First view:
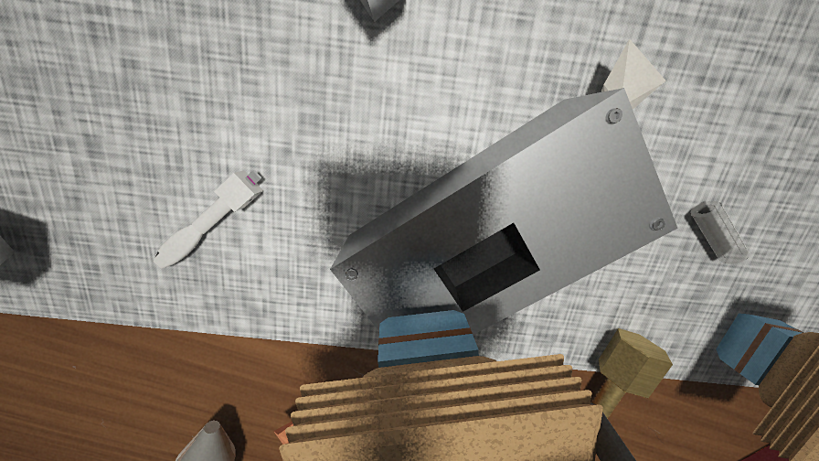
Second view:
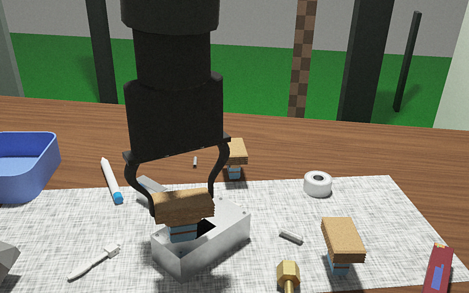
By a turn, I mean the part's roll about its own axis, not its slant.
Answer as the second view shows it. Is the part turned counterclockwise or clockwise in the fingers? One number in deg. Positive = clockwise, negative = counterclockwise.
11
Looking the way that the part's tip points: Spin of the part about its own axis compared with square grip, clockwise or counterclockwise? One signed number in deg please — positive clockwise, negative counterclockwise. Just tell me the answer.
11
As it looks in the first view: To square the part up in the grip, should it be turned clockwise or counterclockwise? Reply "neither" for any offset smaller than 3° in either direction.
Counterclockwise
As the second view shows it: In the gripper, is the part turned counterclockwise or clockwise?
Clockwise
